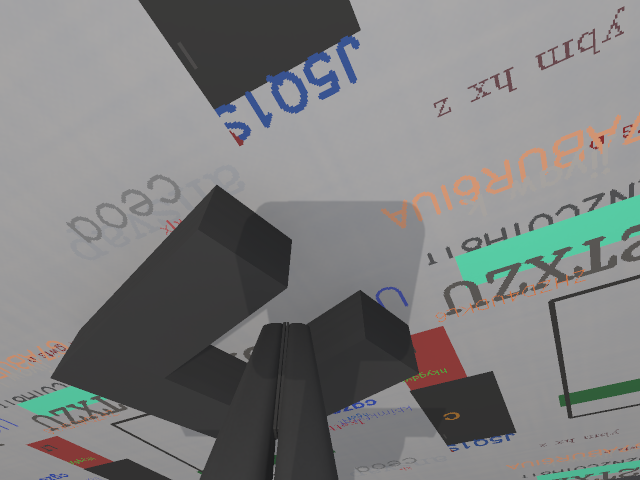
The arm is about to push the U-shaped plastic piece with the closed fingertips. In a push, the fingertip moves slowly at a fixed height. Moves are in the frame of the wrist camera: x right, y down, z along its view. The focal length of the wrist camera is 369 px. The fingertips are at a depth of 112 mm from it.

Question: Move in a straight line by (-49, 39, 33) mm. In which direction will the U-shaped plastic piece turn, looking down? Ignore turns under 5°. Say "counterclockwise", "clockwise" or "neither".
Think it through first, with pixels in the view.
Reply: The push goes from (286, 327) to (169, 408).
In the view, it goes mostly left.
The center of mass is at (230, 355). Projected to the push's height, it's at (227, 366).
The push's line passes through the center of mass.
Pushing left, through the center of mass, slides it with almost no turn.
Answer: neither

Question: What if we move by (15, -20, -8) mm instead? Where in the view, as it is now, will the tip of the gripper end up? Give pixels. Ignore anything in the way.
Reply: (338, 264)

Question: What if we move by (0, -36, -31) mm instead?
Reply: (274, 197)

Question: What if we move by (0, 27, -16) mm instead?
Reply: (282, 446)

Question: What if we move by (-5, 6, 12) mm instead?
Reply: (276, 335)

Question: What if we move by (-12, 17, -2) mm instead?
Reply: (246, 387)

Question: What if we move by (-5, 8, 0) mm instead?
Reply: (271, 355)
